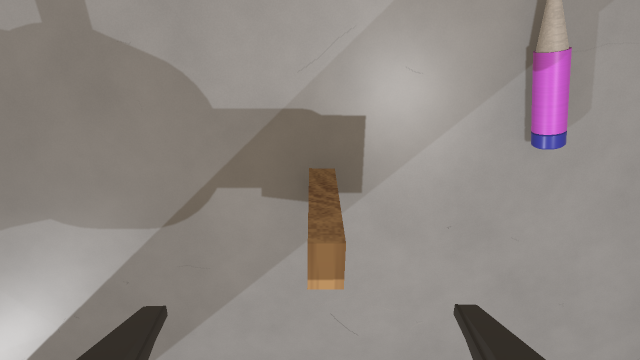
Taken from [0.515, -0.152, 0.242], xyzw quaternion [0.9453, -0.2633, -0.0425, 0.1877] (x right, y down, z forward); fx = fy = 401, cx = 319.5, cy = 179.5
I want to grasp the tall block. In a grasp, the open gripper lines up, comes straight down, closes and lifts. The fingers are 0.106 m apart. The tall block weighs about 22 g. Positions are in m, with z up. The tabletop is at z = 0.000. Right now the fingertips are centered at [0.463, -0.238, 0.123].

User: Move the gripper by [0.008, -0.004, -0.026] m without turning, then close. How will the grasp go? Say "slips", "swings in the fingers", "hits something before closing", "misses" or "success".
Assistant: misses

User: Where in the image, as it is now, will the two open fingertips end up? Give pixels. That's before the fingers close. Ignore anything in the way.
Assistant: [208, 267] and [455, 266]

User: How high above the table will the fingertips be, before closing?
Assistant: 0.097 m
